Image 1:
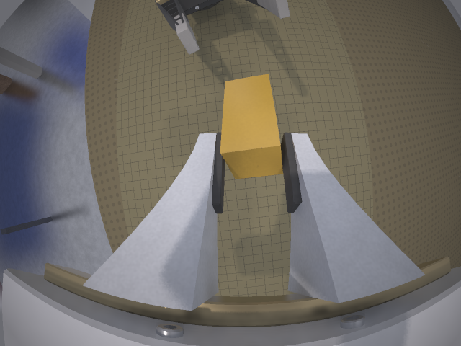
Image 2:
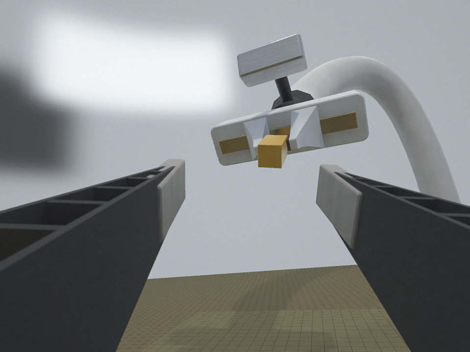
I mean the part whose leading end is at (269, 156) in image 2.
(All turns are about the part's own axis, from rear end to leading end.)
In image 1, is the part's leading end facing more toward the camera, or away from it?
away

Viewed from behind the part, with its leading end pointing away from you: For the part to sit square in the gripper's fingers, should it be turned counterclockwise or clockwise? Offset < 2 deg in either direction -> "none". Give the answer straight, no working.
clockwise
